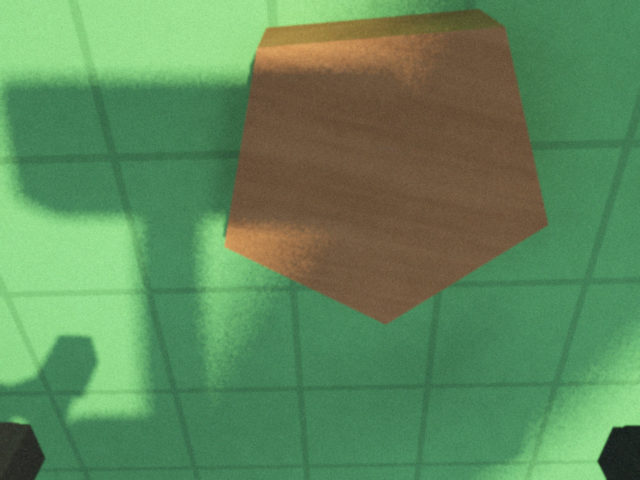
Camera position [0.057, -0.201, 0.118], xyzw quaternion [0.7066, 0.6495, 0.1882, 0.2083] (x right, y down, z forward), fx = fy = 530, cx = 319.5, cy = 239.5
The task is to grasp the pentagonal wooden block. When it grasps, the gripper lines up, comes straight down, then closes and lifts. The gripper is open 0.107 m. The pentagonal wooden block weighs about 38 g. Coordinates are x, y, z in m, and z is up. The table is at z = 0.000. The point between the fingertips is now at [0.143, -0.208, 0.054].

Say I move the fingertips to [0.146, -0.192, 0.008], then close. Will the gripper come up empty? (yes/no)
yes
